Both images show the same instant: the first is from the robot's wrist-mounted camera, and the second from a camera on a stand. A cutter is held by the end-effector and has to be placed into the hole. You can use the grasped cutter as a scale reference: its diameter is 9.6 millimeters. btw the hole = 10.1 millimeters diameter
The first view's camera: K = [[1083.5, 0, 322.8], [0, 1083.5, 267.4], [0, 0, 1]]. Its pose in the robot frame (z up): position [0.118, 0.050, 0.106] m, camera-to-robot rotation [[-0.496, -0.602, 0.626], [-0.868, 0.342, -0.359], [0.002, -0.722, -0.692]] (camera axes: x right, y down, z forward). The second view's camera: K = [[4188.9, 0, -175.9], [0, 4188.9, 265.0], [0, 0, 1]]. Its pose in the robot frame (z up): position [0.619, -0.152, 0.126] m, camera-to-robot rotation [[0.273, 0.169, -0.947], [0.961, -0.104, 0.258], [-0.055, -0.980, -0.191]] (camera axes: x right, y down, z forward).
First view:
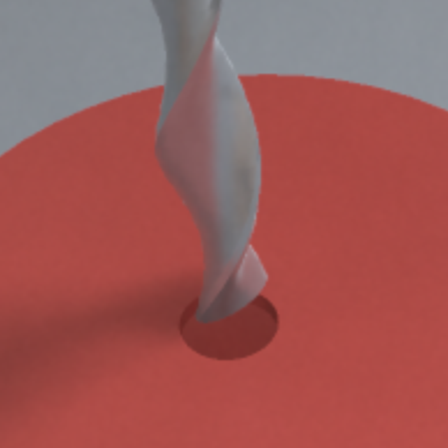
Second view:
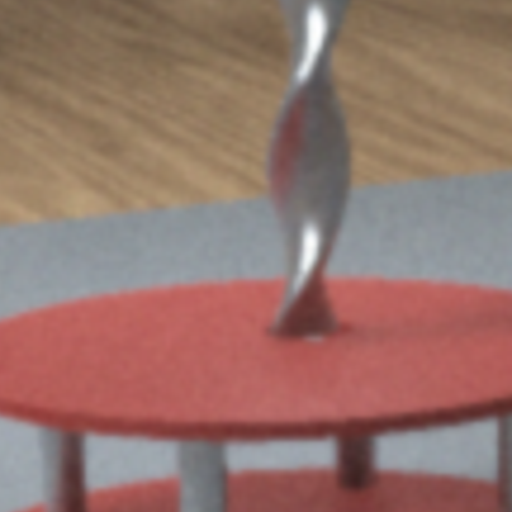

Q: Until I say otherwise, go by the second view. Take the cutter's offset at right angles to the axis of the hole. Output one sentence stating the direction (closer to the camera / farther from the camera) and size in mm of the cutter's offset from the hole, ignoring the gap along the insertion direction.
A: The cutter is 3.4 mm closer to the camera.
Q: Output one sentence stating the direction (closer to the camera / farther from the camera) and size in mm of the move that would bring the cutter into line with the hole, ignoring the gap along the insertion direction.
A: Move it 3.4 mm farther from the camera.
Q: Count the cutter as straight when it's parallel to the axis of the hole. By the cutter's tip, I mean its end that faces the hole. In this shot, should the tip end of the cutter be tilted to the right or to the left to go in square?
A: It should be tilted to the right.
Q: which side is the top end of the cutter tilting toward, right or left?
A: right
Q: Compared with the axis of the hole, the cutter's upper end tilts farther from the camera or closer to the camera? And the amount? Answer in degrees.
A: 0°
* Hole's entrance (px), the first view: (229, 322)
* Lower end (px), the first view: (231, 295)
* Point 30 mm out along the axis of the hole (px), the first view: (208, 73)
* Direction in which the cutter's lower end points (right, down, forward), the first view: [0.06, 0.72, 0.69]
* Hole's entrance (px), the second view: (308, 329)
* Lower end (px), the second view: (304, 332)
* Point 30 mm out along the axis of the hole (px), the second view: (300, 65)
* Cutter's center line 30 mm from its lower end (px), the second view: (311, 67)
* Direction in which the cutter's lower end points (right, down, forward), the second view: [0.00, 0.98, 0.20]
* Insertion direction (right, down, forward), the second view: [0.06, 0.98, 0.19]
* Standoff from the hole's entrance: 0.4 mm
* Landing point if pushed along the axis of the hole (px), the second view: (304, 335)
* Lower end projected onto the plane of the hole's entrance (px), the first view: (231, 298)
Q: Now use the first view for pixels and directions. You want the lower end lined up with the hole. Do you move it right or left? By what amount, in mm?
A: Left, 0.5 mm
